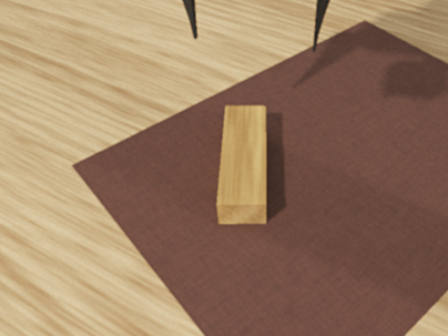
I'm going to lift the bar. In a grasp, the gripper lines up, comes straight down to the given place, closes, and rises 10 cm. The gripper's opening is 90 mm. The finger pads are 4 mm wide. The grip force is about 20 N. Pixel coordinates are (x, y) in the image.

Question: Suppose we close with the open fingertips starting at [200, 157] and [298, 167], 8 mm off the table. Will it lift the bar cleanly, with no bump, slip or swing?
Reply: Yes
